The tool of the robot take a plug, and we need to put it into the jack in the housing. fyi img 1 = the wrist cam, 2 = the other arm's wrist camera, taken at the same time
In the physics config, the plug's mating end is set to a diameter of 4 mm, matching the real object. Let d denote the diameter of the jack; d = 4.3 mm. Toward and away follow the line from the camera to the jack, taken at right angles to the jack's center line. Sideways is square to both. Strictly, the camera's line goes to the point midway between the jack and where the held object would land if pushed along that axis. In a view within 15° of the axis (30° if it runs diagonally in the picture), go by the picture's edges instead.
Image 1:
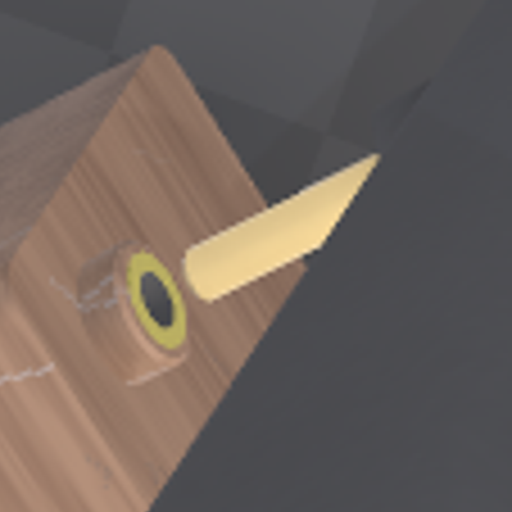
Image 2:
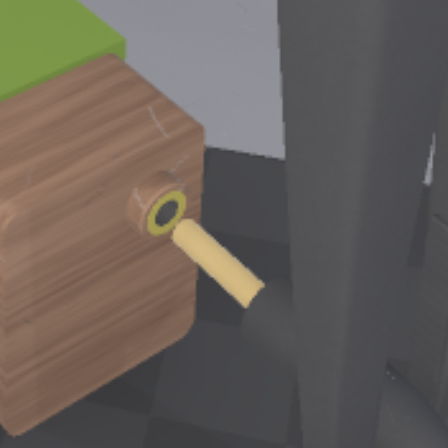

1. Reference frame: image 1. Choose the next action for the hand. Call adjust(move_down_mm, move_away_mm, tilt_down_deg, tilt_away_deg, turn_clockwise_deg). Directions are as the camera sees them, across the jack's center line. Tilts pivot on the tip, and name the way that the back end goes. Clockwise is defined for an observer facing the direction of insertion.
adjust(0.2, -0.5, 0, 0, 0)
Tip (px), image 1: (194, 278)
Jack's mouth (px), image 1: (156, 300)
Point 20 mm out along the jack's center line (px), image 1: (395, 179)
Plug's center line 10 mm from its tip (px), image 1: (312, 218)
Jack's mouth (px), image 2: (166, 212)
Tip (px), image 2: (180, 228)
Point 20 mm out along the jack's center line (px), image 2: (263, 300)
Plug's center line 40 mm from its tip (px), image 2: (394, 422)
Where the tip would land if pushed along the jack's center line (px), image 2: (166, 215)
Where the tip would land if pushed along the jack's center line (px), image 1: (158, 296)
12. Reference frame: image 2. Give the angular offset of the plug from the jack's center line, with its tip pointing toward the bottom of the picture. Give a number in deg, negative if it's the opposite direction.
0
